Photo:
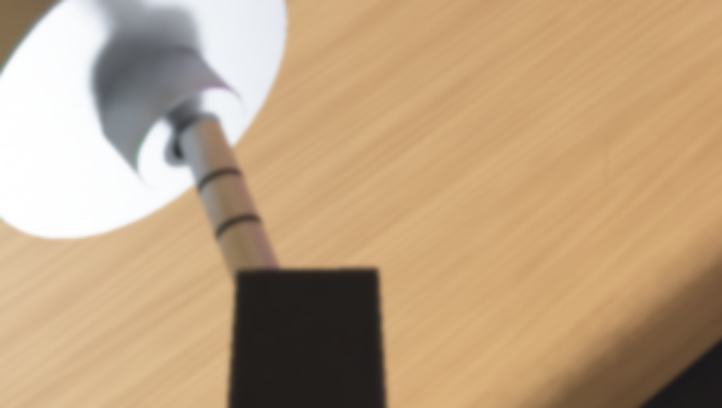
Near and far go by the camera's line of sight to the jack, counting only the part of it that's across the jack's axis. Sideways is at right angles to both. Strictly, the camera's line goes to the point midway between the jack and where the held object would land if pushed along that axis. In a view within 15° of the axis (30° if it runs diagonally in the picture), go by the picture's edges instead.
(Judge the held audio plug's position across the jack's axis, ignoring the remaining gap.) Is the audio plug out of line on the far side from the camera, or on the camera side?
On the camera side, 3 mm.

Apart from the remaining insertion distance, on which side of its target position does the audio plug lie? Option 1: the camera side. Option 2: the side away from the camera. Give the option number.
1

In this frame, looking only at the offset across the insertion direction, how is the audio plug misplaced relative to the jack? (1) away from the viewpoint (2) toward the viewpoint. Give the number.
2

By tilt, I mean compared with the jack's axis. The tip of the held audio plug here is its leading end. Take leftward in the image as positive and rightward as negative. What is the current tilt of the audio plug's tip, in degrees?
-17°

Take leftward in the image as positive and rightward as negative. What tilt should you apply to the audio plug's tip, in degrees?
17°
